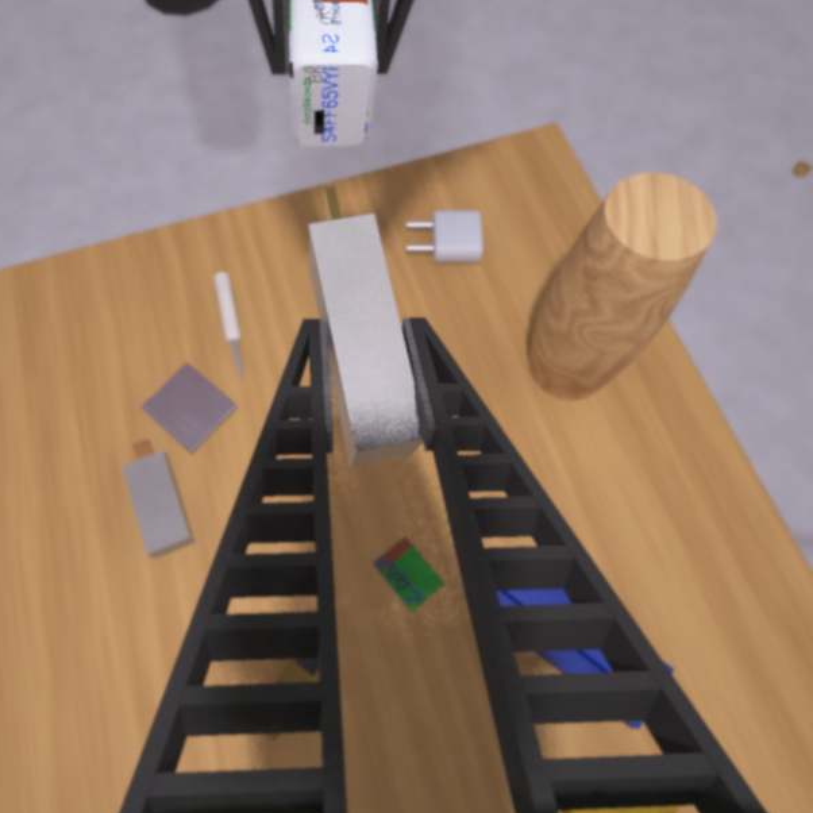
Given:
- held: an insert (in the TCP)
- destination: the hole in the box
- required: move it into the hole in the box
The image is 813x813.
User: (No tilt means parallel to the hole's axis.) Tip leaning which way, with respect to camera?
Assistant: Toward the camera.
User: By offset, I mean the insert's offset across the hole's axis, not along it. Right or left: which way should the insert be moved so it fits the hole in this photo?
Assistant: left
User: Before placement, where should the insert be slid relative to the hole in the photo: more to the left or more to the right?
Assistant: It should be slid more to the left.
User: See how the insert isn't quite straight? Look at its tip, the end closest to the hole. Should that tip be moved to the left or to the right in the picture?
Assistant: Right
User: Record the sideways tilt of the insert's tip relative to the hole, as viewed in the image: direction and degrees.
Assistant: Left, 9°
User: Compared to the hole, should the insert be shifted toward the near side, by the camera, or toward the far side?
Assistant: Toward the far side, 2.9 mm.
